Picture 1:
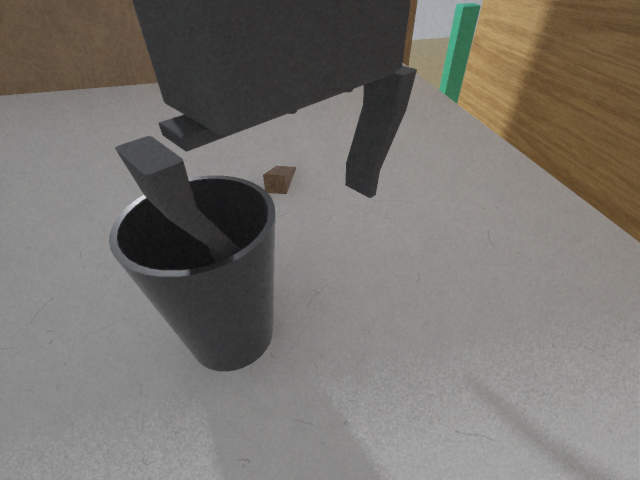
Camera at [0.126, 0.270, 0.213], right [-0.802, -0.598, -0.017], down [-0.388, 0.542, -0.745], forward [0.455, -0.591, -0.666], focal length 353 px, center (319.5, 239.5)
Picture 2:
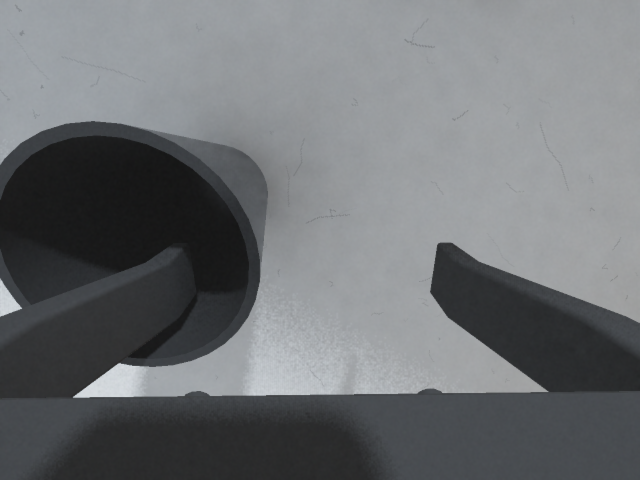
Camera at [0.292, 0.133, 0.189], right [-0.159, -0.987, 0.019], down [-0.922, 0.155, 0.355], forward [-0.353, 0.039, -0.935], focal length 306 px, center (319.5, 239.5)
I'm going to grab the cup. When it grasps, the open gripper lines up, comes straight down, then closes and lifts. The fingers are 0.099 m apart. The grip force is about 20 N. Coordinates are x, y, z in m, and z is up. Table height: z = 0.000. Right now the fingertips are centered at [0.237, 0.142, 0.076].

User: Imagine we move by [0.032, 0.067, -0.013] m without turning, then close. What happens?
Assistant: A finger hits the cup on the way in.
